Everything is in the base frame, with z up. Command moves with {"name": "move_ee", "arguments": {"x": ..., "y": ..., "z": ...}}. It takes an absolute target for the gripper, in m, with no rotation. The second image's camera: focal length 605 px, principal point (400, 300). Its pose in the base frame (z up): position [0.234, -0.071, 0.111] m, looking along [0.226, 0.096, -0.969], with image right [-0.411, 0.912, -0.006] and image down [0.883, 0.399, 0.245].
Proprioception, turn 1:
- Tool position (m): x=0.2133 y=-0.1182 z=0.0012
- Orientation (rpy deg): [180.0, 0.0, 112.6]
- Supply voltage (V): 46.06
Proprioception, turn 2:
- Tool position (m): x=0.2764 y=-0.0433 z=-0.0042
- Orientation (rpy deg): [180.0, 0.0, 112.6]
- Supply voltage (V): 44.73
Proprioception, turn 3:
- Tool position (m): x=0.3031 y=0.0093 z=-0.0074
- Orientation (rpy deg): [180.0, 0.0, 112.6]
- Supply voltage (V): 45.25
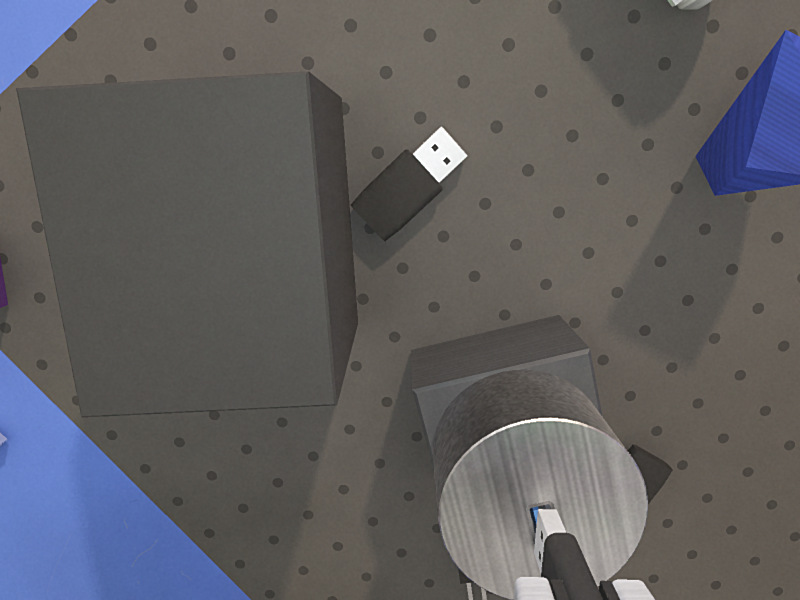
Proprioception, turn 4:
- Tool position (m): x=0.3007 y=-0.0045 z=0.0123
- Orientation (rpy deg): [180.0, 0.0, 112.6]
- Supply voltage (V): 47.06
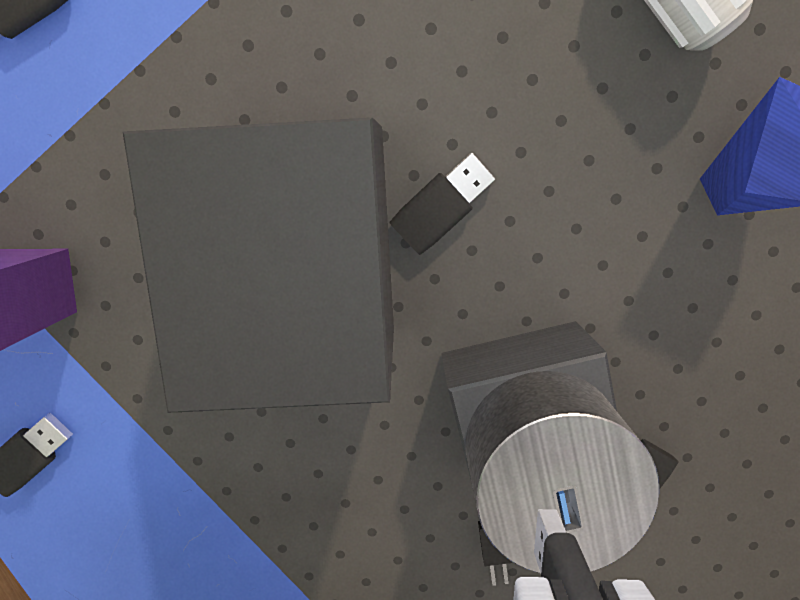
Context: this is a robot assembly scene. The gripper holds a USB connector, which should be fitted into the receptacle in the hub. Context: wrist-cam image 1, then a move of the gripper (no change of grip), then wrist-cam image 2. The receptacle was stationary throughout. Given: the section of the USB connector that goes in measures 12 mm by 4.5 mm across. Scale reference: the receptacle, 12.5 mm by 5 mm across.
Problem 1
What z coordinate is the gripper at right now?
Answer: 0.0123

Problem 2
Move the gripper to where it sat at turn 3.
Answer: {"name": "move_ee", "arguments": {"x": 0.3031, "y": 0.0093, "z": -0.0074}}
